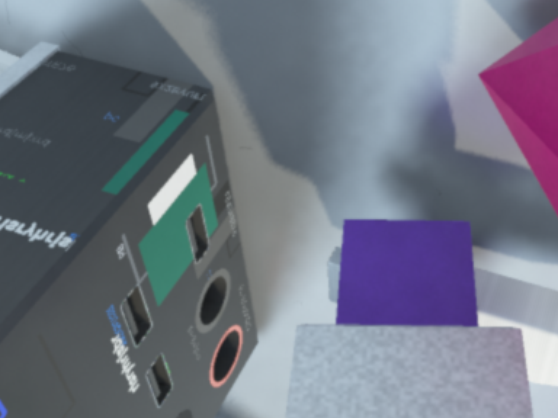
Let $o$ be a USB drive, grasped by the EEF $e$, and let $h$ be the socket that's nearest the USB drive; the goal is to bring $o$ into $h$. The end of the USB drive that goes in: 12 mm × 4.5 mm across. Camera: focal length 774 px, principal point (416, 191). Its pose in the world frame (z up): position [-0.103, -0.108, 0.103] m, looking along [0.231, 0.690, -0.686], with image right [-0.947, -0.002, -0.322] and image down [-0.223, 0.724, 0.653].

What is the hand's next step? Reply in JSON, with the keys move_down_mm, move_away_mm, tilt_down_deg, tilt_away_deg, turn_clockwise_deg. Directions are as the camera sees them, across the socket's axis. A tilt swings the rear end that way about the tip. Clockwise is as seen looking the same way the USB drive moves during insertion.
{"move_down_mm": 0.1, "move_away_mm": 0.2, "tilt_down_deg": 0, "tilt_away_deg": 0, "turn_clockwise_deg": 0}
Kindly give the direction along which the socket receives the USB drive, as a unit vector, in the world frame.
[1.00, -0.04, 0.00]
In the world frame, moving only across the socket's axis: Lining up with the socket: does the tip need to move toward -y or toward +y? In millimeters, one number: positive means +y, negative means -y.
0.2
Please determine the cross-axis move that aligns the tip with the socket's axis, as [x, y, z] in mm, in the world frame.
[0.0, 0.2, -0.1]
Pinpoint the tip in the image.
(332, 274)
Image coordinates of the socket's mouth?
(198, 234)
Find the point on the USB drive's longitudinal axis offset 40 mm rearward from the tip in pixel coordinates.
(533, 333)
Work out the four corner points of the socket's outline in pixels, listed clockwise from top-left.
(199, 204), (209, 246), (196, 264), (185, 221)
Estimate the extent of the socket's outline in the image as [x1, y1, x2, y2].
[185, 204, 209, 264]
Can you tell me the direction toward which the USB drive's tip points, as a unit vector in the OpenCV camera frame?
[-0.95, -0.25, 0.21]
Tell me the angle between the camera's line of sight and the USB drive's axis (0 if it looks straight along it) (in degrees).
74°
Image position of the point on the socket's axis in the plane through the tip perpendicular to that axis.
(332, 274)
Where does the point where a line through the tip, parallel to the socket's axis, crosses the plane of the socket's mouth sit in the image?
(197, 234)
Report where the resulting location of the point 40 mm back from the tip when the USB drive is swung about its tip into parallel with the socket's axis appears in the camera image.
(533, 333)
